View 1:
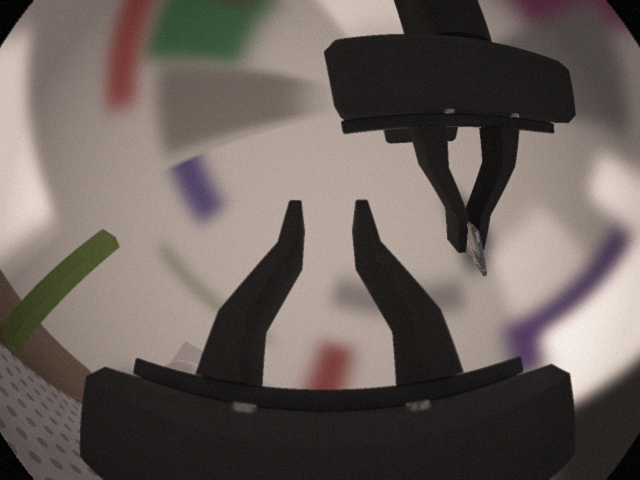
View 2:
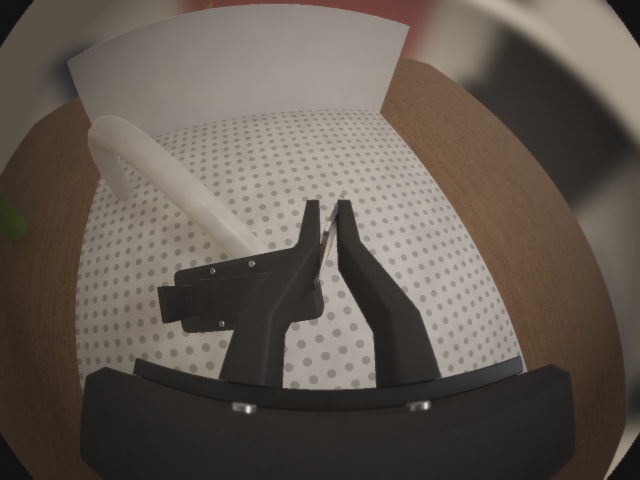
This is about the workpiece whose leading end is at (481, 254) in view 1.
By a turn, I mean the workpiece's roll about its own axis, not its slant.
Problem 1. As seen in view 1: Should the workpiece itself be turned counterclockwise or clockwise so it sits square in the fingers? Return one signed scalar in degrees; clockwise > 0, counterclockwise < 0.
17
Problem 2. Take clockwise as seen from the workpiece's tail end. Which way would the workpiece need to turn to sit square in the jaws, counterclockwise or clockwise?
counterclockwise
